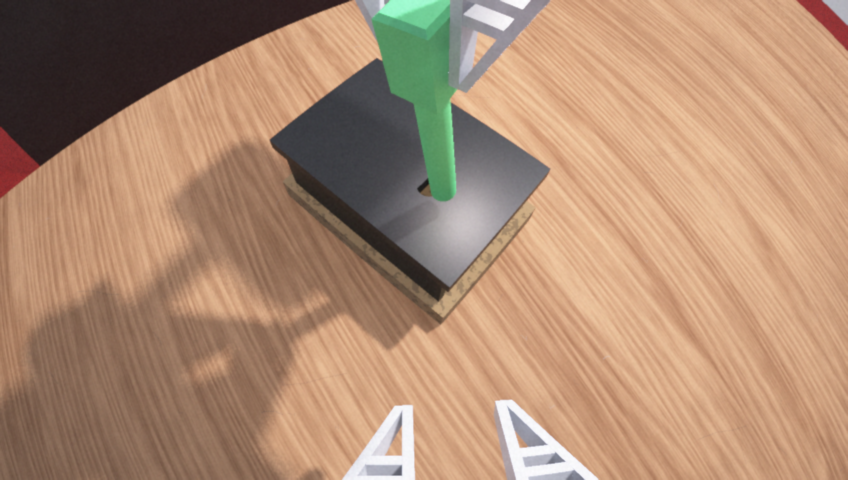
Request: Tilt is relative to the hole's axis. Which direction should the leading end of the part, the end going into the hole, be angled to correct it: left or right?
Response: left

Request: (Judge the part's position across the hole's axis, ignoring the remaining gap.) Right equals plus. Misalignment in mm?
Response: 4.5 mm

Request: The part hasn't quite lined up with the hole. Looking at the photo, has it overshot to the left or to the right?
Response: It has overshot to the right.

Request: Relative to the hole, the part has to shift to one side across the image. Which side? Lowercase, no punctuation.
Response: left

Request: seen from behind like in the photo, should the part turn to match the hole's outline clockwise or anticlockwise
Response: clockwise

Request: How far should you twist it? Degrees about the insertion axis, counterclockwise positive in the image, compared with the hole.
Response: -6.3

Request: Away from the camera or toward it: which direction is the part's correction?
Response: Away from the camera.

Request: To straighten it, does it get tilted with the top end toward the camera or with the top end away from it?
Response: Top away
